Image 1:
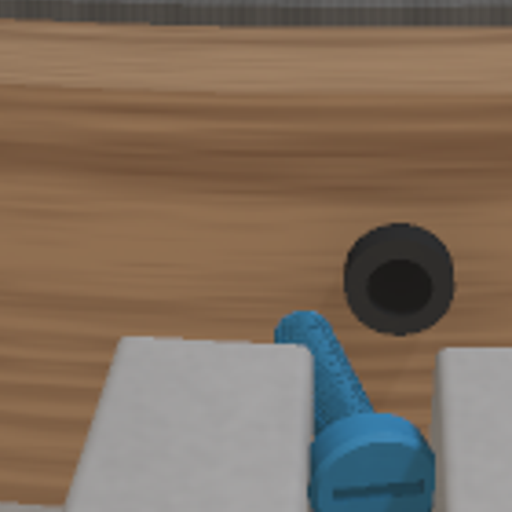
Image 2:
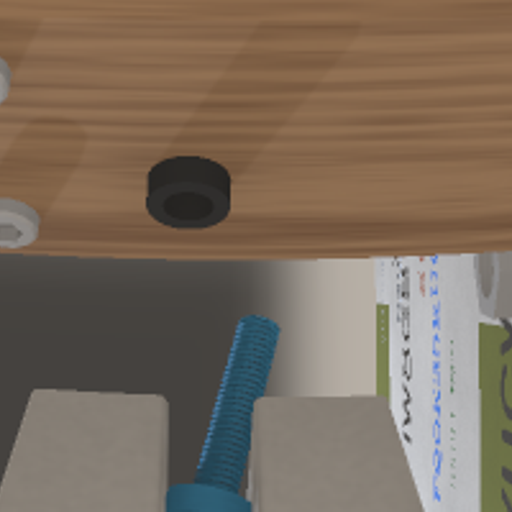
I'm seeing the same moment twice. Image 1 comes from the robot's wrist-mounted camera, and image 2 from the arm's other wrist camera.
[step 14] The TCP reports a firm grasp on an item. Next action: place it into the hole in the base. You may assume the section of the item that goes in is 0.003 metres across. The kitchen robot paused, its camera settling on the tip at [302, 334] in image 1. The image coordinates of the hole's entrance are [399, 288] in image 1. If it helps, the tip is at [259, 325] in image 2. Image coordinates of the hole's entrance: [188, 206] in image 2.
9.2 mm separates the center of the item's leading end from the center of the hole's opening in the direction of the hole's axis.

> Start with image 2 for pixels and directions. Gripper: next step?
Tilt the item's back end 13 degrees to the right, pivoting on its tip. Move the item 5.0 mm to the left and 1.6 mm nearer to the camera. Then guide it straight in.
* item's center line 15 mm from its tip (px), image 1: [373, 481]
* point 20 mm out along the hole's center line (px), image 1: [408, 465]
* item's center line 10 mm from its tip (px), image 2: [225, 451]
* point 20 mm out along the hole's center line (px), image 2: [181, 457]
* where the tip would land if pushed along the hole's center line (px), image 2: [257, 218]
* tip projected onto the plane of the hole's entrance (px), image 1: [308, 263]
